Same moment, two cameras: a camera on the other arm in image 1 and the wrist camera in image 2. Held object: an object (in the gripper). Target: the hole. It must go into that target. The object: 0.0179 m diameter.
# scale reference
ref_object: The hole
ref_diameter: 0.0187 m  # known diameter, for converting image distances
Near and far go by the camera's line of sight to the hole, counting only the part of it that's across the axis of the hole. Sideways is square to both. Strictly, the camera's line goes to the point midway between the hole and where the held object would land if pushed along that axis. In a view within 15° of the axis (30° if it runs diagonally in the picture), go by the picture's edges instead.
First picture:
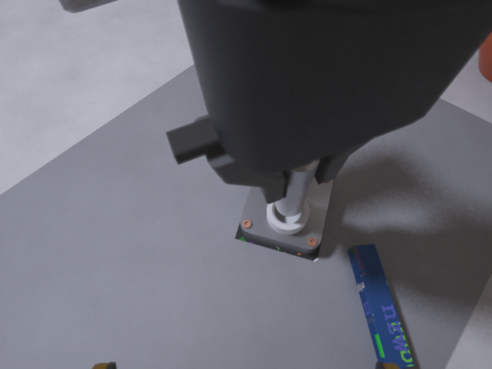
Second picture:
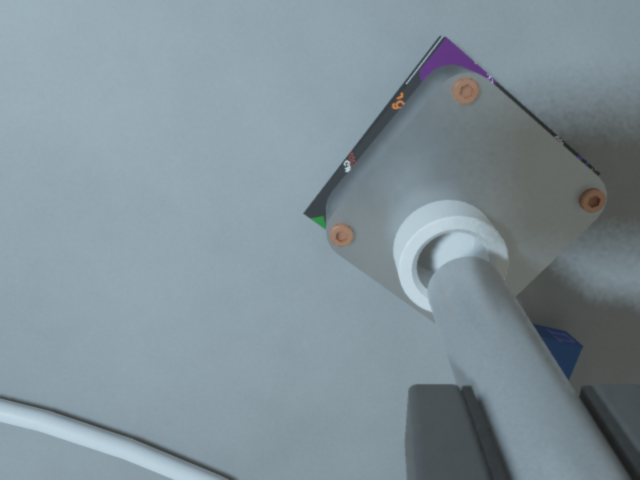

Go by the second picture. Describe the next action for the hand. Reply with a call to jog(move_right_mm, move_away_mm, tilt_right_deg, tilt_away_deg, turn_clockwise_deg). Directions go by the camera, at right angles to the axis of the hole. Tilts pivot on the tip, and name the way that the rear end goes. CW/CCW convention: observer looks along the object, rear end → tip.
jog(-0.1, 0.1, 0, 0, 0)
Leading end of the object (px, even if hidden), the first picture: (289, 204)
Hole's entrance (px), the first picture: (288, 209)
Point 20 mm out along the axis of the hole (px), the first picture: (290, 199)
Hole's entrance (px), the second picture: (453, 268)
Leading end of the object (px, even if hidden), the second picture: (463, 286)
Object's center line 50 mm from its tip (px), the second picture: (537, 441)
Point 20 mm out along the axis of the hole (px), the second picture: (473, 308)
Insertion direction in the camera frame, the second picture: [0.00, -0.38, 0.92]
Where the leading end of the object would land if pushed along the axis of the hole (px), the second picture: (454, 267)
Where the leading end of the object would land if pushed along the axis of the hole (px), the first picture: (287, 209)

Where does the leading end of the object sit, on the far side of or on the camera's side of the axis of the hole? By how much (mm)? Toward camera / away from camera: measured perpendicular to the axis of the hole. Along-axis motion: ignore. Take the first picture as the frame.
0 mm
